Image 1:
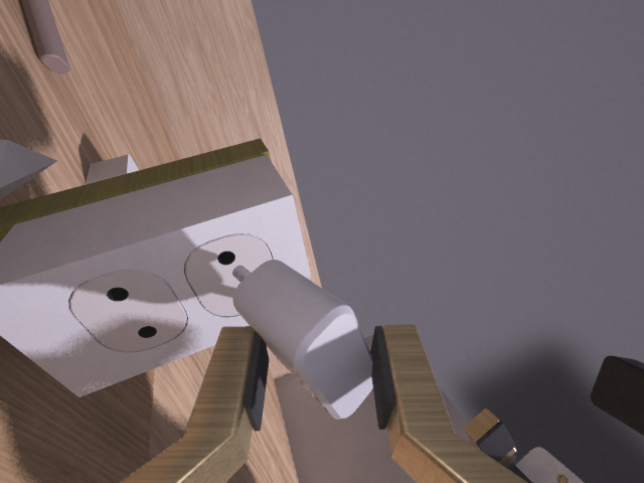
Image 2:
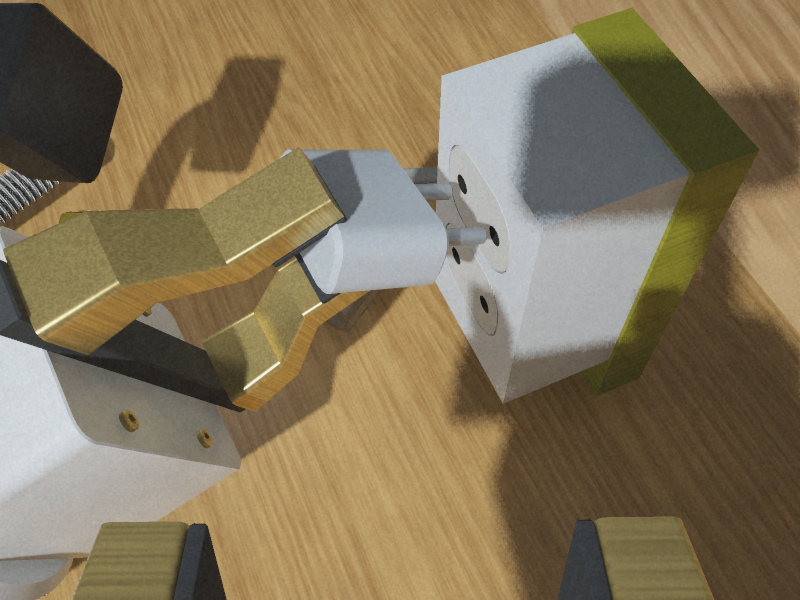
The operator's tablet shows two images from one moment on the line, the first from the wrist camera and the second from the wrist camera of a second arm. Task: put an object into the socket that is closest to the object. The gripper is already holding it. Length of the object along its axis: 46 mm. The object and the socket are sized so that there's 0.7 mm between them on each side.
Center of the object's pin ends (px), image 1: [251, 288]
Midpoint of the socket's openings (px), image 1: [235, 278]
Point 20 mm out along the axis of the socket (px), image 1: [244, 321]
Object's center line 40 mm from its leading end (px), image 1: [330, 358]
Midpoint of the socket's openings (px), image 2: [477, 209]
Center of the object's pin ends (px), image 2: [465, 212]
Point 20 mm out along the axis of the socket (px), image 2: [409, 234]
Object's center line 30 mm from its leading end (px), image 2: [362, 217]
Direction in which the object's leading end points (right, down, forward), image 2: [0.87, -0.08, 0.48]
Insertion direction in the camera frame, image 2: [0.92, -0.35, 0.21]
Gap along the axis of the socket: 5.0 mm
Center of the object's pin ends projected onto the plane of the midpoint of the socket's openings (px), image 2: [483, 206]
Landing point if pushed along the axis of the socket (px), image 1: [248, 279]

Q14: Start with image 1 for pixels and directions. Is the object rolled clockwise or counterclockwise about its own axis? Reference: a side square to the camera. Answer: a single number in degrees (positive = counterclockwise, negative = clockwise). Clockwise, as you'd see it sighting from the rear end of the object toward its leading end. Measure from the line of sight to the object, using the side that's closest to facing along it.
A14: -9.1

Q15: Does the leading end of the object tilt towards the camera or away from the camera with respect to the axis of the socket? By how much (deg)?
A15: Away, 5.8 degrees

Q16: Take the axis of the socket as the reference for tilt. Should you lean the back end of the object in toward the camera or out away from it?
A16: away

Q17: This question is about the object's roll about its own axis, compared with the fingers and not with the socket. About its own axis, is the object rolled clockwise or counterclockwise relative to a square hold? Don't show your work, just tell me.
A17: Counterclockwise

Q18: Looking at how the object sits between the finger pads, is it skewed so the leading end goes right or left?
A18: Left

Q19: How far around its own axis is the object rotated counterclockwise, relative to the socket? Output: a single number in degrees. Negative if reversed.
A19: 10.5

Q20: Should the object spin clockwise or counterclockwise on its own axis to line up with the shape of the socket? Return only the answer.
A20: Clockwise

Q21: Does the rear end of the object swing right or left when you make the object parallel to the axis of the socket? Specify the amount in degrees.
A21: Left, 21.2 degrees

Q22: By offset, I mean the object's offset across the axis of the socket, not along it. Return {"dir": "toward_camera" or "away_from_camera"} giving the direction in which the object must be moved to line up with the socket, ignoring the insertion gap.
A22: {"dir": "toward_camera"}

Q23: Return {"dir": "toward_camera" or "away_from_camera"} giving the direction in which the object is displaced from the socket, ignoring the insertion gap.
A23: {"dir": "away_from_camera"}
